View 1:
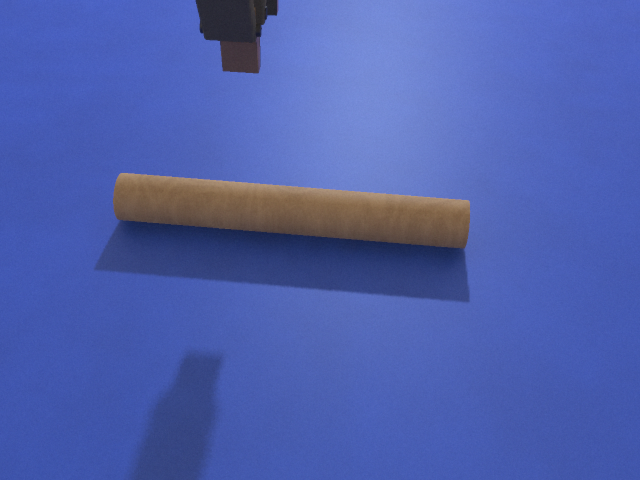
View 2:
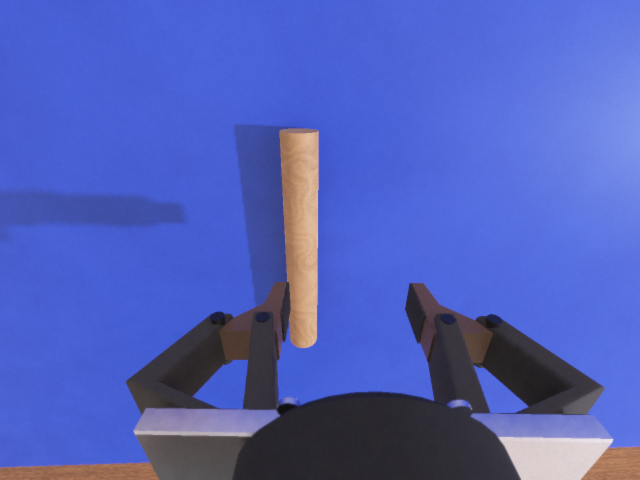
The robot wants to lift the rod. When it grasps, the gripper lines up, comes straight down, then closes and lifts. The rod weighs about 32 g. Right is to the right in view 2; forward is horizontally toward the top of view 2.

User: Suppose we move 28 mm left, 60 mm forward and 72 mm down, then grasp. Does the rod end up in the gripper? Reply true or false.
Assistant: true
